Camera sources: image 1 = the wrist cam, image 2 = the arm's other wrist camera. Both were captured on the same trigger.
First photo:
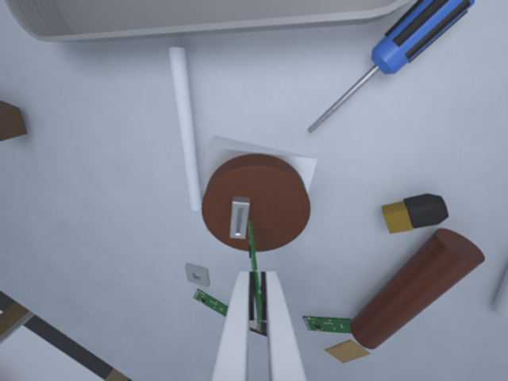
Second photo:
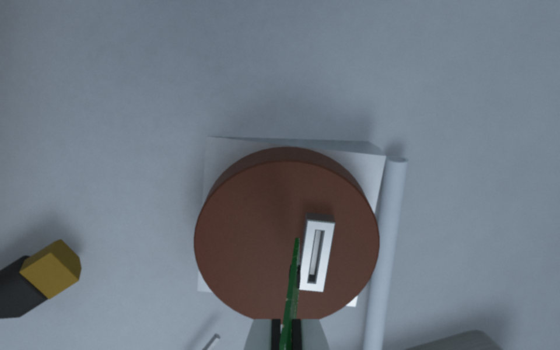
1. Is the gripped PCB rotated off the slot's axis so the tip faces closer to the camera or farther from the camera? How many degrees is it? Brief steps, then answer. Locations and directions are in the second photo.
Tip at (297, 264)
30 mm back along its center line: (291, 315)
If it were straight, that would be at (300, 316)
The difference has a component of 2.1 px closer to the camera
At about 2.77 px/mm, that's 2.1 / 2.77 = 0.8 mm
Its tail end leans asin(0.8 / 30) = 2° that way, so its tip points farther from the camera
Answer: Farther, 2°
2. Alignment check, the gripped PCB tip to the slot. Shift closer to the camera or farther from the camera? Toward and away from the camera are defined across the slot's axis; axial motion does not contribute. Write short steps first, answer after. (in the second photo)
The second photo: tip at (297, 264), slot at (315, 257)
The first photo: tip at (250, 232), slot at (239, 221)
Let g be the gap along the axis, d the offset away from the second photo's camera, and s the offset to the right in the second photo
s ≈ -7.2 mm
In the second photo it looks 1.5 mm out along the axis: 0.51 g + 0.86 d + 0.04 s = 1.5
In the first photo it looks 6.5 mm out along the axis: 0.65 g - 0.74 d + 0.16 s = 6.5
Solving: g = 8.4 mm, d = -2.9 mm
Answer: Farther
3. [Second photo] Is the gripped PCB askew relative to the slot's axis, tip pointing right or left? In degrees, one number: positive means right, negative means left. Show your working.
Tip at (297, 264)
30 mm back along its center line: (291, 315)
If it were straight, that would be at (300, 316)
The difference has a component of 9.4 px left
At about 3.31 px/mm, that's 9.4 / 3.31 = 2.8 mm
Its tail end leans asin(2.8 / 30) = 5° that way, so its tip points right
Answer: 5
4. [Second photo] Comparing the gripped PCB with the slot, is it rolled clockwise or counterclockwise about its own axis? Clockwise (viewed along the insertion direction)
Counterclockwise
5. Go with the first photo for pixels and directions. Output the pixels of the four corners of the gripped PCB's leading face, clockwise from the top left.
(248, 220), (251, 219), (251, 244), (249, 244)
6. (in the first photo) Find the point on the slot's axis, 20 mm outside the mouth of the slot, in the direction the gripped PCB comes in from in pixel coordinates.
(237, 243)
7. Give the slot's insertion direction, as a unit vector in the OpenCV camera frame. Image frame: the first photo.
[0.00, -0.55, 0.84]
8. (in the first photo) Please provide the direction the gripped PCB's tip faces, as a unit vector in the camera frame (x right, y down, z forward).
[-0.09, -0.56, 0.83]
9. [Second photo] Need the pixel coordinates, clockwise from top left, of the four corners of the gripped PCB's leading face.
(295, 237), (299, 237), (299, 289), (294, 289)
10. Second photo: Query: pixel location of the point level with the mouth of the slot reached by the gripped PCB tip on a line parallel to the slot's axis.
(296, 252)
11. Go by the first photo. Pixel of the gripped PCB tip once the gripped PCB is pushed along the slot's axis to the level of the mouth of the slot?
(250, 224)
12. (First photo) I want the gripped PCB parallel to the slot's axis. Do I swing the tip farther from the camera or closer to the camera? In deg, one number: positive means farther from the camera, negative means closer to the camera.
0
